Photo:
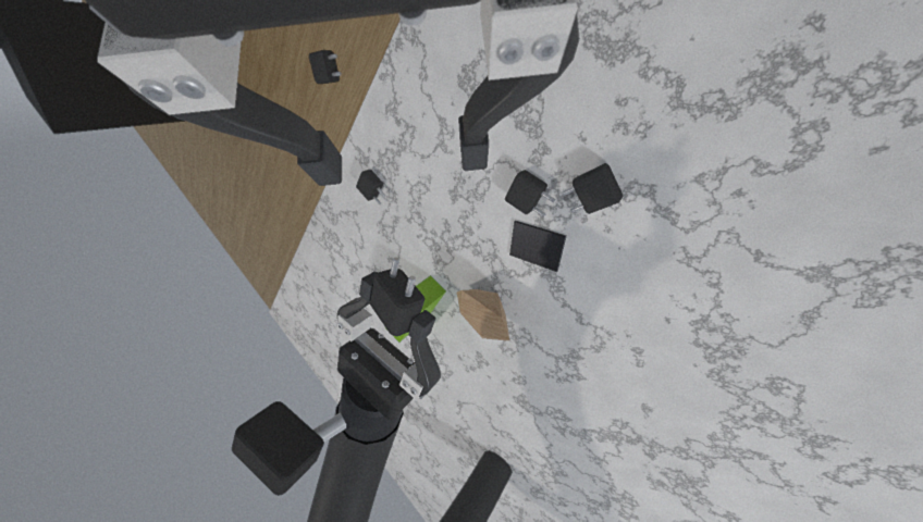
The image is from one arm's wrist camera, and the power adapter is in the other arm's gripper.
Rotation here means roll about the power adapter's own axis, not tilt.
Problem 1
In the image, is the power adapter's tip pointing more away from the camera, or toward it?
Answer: Toward
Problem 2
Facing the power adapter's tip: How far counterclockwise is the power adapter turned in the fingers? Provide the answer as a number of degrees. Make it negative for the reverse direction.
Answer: -15
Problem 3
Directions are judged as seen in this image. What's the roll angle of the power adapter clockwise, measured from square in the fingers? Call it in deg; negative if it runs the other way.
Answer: 15
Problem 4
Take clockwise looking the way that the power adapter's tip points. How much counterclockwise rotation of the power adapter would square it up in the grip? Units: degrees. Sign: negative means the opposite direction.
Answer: -15
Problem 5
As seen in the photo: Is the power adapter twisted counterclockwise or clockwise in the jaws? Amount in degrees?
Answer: Clockwise, 15°
